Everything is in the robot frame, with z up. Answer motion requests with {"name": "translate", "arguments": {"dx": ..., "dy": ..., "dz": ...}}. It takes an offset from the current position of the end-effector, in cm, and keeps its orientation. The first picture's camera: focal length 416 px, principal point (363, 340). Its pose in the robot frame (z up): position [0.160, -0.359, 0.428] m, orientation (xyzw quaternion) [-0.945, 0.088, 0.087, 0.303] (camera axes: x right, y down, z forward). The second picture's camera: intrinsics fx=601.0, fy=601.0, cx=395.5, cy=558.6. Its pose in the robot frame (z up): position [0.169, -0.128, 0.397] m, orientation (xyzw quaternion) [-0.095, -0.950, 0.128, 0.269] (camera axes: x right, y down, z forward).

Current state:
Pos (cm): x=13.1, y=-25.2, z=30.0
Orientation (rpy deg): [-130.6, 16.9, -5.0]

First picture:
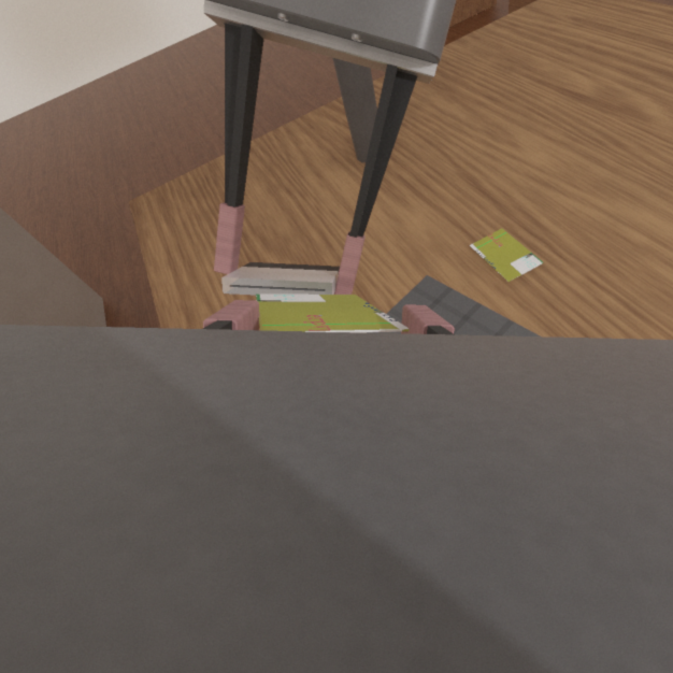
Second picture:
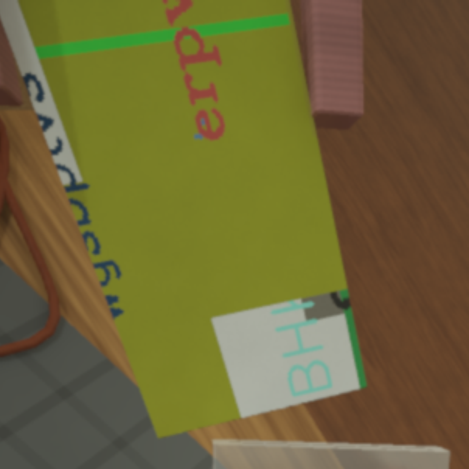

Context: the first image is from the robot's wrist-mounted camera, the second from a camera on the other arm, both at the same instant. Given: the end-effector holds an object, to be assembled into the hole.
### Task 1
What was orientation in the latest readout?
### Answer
[-130.6, 16.9, -5.0]
